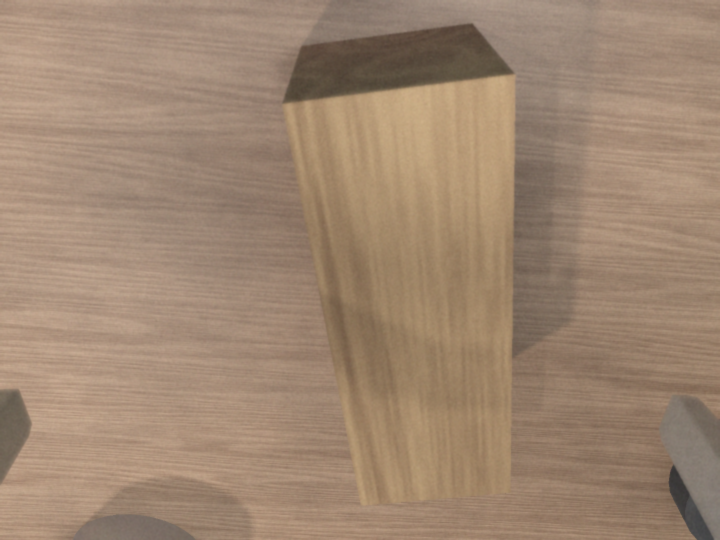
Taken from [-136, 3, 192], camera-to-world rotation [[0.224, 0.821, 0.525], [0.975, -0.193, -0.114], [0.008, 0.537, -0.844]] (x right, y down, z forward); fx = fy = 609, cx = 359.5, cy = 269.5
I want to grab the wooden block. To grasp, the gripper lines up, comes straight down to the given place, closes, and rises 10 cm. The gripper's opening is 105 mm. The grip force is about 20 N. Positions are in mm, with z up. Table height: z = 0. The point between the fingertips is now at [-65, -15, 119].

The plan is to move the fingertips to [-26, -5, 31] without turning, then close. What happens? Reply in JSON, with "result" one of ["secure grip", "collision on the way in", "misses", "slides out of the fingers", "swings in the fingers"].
{"result": "secure grip"}
